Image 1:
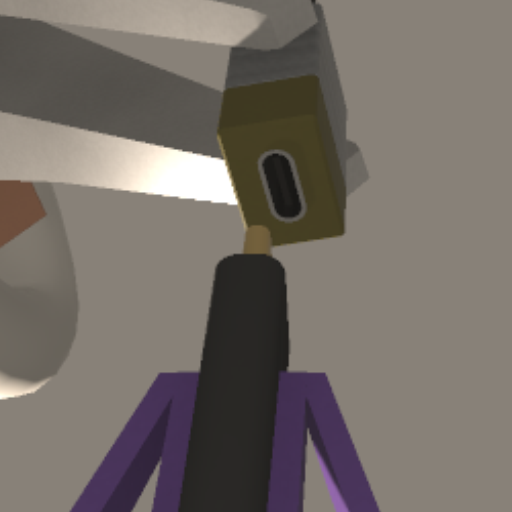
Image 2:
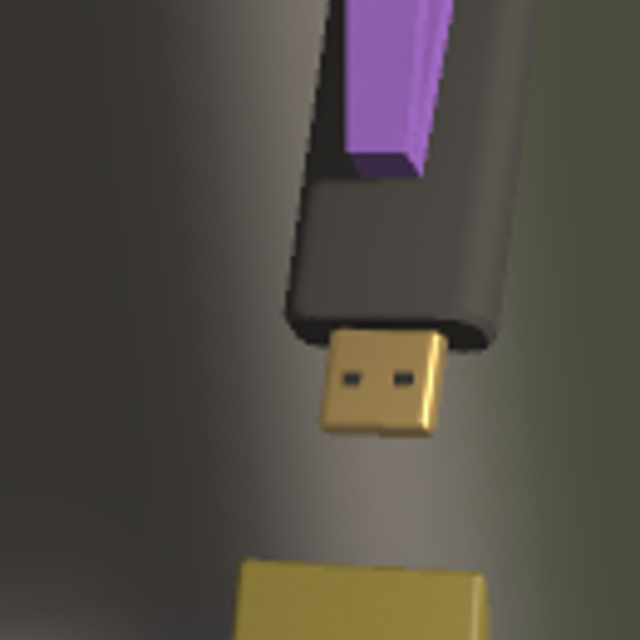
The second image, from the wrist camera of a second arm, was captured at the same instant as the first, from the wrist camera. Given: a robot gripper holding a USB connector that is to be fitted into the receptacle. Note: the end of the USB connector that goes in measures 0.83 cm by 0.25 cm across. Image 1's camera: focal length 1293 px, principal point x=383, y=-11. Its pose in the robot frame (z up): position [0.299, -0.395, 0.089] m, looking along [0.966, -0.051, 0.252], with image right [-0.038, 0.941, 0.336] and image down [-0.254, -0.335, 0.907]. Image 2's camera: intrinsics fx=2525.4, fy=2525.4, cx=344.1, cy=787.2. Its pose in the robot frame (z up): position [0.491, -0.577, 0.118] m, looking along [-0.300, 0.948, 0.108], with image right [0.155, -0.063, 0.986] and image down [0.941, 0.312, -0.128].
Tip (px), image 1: x=259, y=254
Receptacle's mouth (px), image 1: x=282, y=186
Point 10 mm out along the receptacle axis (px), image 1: x=277, y=248
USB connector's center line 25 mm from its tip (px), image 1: x=235, y=466
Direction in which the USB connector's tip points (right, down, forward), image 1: [0.00, -0.54, 0.84]
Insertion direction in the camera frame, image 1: [-0.02, -0.49, 0.87]
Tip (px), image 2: x=375, y=431
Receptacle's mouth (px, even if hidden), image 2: x=366, y=588
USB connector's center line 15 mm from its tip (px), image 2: x=403, y=225
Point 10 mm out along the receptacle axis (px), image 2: x=378, y=448
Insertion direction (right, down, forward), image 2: [-0.08, 0.97, -0.22]
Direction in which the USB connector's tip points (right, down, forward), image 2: [-0.13, 0.97, -0.19]
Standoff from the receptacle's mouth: 11 mm
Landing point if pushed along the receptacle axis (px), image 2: x=363, y=580
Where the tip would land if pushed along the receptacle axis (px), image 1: x=266, y=188

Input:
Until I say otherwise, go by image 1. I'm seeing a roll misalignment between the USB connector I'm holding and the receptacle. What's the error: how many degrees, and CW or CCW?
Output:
10° CW

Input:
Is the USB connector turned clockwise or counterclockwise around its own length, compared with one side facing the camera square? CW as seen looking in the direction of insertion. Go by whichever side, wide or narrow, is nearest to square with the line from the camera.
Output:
Counterclockwise

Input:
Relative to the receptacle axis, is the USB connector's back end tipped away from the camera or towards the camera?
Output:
Away

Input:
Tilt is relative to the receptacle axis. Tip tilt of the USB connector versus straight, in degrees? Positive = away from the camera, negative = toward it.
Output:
-3°

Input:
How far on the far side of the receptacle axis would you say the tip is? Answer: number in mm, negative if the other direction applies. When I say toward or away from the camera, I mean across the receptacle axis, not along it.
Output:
0

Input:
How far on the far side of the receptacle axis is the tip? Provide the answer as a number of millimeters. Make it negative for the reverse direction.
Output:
0

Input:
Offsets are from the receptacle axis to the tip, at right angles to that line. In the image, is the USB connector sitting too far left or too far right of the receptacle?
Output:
Left

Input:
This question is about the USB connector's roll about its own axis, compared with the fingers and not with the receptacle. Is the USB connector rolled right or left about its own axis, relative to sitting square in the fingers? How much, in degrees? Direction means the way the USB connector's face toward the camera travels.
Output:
0 deg

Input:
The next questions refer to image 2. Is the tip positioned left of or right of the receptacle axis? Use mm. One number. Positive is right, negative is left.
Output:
0
